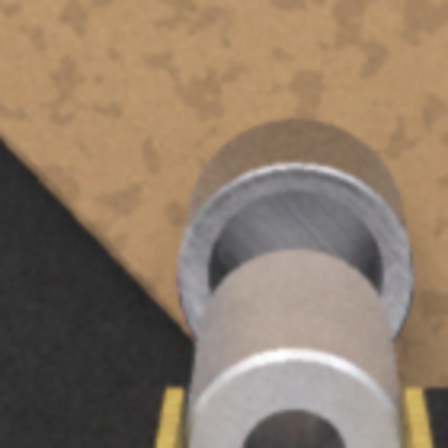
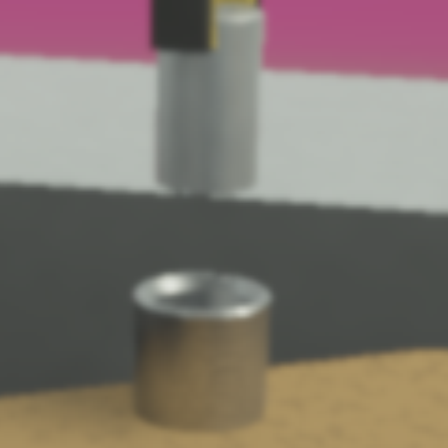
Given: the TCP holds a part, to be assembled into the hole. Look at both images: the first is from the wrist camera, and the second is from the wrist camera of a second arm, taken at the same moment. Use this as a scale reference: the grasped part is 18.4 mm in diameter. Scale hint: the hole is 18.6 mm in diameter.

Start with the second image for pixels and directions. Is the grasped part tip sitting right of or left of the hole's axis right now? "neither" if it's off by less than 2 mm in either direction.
neither
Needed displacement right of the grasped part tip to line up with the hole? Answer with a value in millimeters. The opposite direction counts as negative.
0
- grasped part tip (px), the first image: [295, 342]
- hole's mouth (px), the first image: [295, 281]
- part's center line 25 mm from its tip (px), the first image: [294, 435]
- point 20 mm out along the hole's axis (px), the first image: [295, 340]
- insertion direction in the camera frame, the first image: [0.00, -0.35, 0.94]
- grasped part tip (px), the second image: [205, 182]
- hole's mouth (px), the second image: [202, 293]
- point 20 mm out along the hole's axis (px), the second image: [205, 186]
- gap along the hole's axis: 21 mm
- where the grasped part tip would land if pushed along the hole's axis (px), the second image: [202, 293]
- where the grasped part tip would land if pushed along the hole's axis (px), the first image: [295, 281]
